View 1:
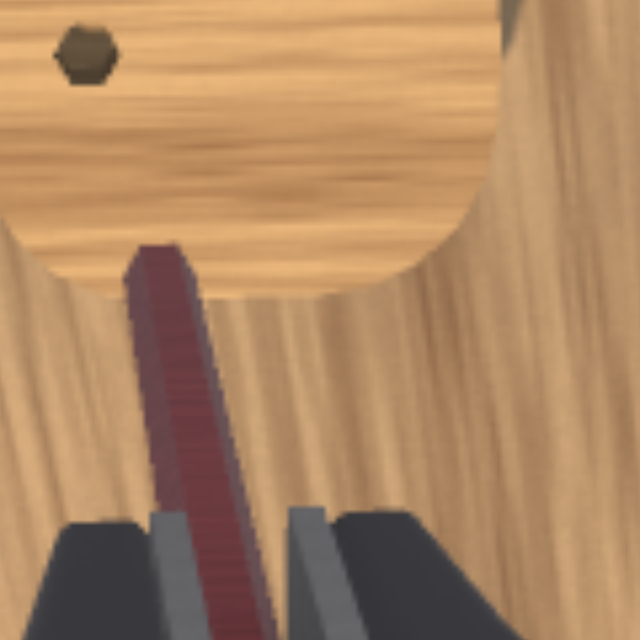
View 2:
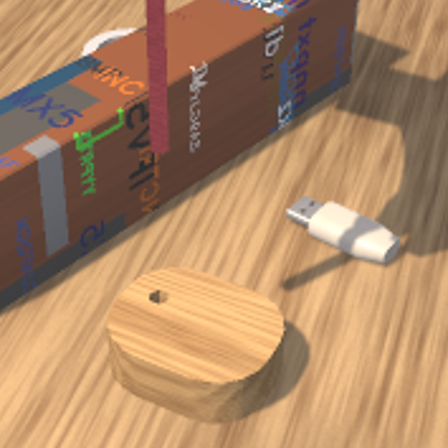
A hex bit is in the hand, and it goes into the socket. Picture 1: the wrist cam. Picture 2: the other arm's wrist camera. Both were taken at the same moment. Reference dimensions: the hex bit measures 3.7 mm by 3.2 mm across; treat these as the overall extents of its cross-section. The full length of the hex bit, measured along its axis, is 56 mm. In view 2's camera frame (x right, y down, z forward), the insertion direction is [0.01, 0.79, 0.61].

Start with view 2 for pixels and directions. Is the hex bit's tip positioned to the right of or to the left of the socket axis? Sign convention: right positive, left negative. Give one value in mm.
0.7
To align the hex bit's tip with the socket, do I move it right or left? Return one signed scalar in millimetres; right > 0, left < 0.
-0.7
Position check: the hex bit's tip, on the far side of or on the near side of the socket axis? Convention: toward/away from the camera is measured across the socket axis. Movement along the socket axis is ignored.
near side
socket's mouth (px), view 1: (87, 54)
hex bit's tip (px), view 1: (158, 273)
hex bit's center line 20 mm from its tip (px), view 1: (185, 415)
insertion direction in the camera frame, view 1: [-0.05, -0.48, 0.87]
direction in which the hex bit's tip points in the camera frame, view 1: [-0.04, -0.48, 0.88]
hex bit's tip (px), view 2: (159, 149)
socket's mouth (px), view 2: (159, 297)
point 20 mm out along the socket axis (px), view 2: (157, 220)
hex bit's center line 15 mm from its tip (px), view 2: (157, 76)
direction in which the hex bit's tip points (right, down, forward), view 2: [0.02, 0.80, 0.60]
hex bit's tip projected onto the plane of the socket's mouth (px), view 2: (162, 306)
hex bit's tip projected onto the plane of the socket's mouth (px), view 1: (119, 87)
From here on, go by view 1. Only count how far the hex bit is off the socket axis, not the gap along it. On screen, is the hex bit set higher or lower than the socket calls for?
lower
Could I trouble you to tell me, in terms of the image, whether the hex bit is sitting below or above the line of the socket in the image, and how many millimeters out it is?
Below, 2.1 mm
